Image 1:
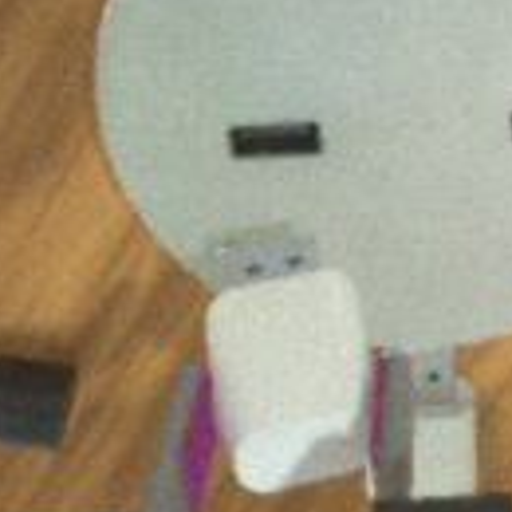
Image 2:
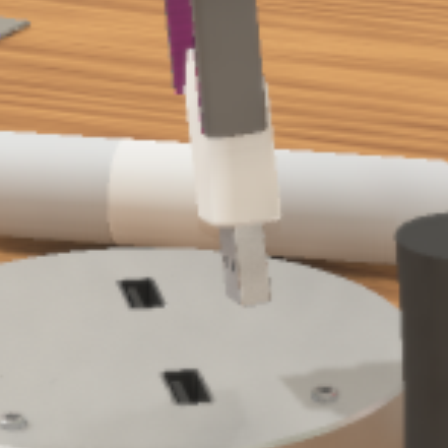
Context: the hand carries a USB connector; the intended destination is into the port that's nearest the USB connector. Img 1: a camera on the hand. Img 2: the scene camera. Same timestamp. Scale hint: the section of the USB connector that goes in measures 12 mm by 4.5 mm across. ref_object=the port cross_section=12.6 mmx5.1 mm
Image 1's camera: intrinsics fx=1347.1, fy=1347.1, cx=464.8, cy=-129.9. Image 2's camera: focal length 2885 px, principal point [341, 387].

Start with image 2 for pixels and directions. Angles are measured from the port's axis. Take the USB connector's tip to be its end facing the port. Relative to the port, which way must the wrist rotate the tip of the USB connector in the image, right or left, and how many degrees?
Left, 6 degrees

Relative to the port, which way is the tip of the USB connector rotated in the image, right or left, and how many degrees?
Right, 6 degrees

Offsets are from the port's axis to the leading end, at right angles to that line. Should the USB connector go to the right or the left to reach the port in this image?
The left

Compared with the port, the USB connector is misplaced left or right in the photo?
Right

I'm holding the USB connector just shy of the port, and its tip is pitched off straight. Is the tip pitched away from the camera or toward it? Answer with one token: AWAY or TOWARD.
TOWARD

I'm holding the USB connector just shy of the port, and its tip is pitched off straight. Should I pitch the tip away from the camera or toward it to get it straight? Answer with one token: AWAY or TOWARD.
AWAY

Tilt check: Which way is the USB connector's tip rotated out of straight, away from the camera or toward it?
The tip is rotated 12° toward the camera.

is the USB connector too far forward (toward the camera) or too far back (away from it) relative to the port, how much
too far back, 1.7 mm
